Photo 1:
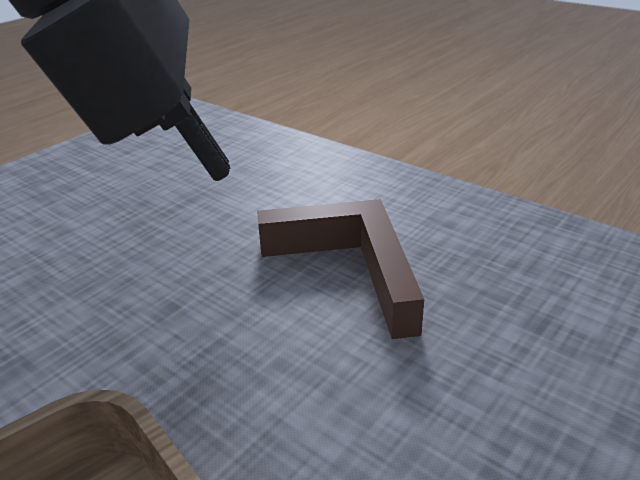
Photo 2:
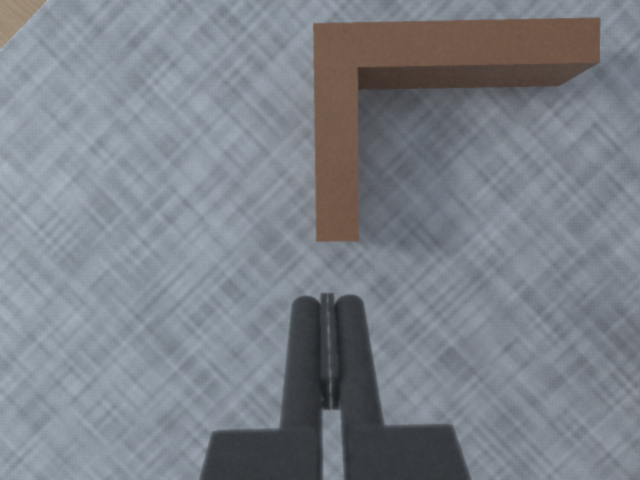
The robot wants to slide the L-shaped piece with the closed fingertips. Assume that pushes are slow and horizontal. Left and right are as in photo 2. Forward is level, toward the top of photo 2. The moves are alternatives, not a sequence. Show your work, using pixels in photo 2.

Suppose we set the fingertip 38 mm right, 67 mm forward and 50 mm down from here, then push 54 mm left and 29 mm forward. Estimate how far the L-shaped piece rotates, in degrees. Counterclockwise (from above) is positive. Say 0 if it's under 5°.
Center of mass: (403, 96)
Path: (420, 118) to (286, 45)
Looking along the push, its line passes 1 mm left of the center of mass.
The fingertip meets that side 61° from head-on, so it slides along it, and the force ends up left of the center of mass.
That turns it clockwise.
Answer: -11

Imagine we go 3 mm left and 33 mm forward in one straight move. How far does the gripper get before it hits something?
Path of the gripper's tip: (327, 307) to (316, 192)
Height above the table: 54 mm to 54 mm
Nothing is in the way.
Answer: All the way
